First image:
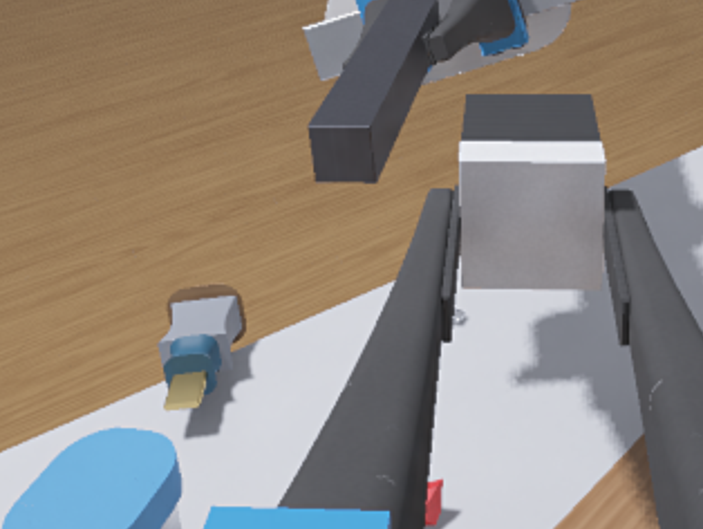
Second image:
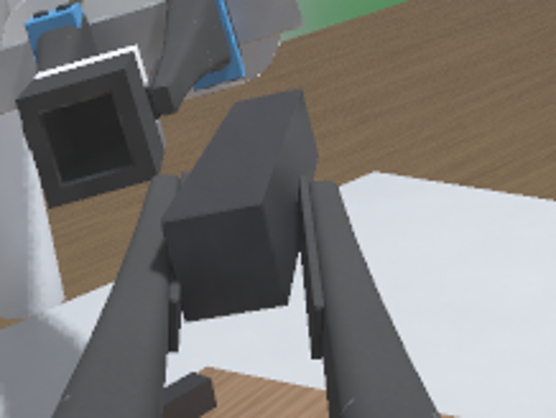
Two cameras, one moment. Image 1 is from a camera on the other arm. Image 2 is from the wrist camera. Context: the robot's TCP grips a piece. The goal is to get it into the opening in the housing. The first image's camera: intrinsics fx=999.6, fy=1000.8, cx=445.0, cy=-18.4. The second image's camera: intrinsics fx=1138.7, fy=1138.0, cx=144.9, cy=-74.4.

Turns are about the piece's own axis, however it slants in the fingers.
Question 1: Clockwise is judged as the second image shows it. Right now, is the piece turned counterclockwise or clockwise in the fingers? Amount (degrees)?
Counterclockwise, 15°

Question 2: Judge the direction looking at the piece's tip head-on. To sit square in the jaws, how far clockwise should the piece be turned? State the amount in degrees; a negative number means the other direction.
-15

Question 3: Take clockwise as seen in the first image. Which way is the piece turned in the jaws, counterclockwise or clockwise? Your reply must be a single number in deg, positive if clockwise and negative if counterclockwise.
15

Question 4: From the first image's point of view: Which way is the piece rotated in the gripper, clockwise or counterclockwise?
Clockwise
